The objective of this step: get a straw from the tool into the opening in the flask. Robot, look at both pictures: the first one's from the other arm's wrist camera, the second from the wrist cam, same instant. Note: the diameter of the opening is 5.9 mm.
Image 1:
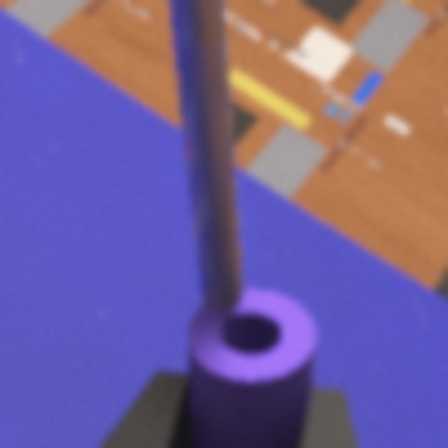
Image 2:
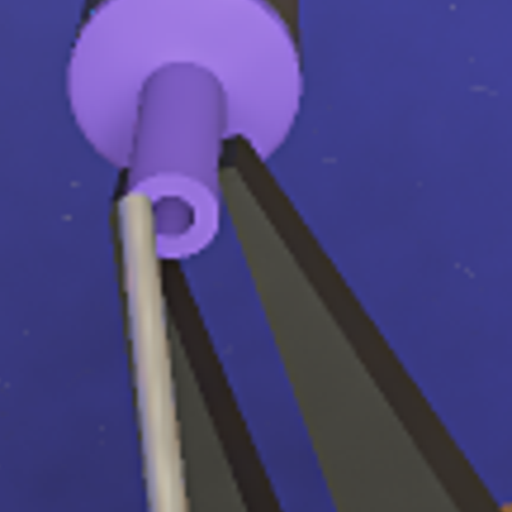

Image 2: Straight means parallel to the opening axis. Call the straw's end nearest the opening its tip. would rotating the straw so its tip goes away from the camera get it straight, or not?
yes
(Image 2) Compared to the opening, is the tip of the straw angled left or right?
Left.
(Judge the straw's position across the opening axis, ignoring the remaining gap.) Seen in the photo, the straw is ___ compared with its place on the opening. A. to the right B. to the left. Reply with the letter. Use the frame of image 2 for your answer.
B
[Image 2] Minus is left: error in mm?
-4.5 mm
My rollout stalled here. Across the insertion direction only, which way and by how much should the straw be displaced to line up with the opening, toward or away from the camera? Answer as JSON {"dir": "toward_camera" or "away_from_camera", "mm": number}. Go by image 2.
{"dir": "away_from_camera", "mm": 1.8}
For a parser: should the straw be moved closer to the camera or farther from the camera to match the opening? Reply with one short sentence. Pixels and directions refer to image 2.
It should be moved farther from the camera.
